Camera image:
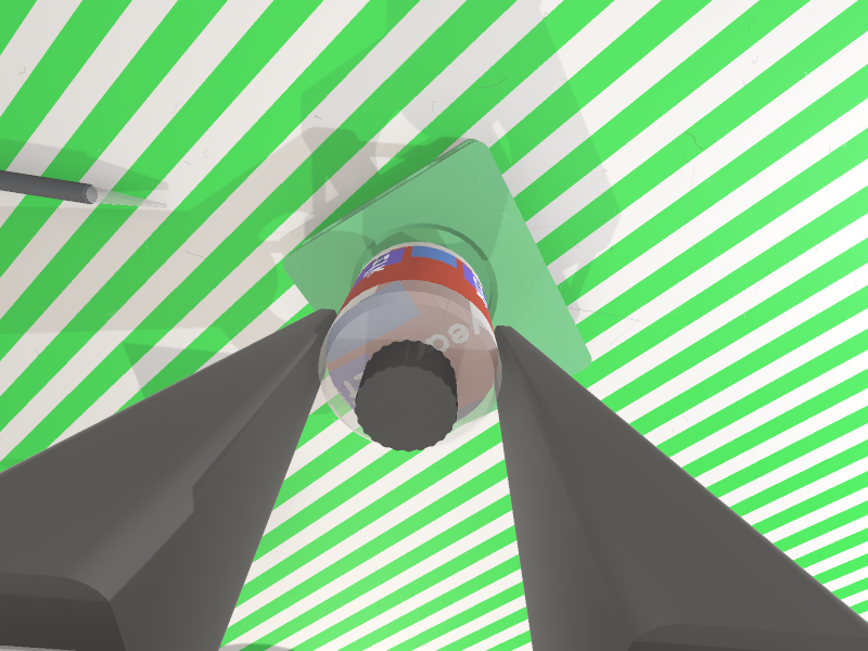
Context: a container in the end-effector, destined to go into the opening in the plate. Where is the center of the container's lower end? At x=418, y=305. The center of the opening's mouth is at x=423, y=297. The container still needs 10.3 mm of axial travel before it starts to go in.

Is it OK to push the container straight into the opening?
Yes. It's lined up and straight, so slide it straight in.
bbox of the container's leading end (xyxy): [359, 246, 478, 357]
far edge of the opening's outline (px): x=417, y=356
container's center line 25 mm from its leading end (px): x=414, y=336
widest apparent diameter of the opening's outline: 136 px
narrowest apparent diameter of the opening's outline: 127 px
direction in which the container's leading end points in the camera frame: [0.01, -0.42, 0.91]
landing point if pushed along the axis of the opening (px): x=420, y=294
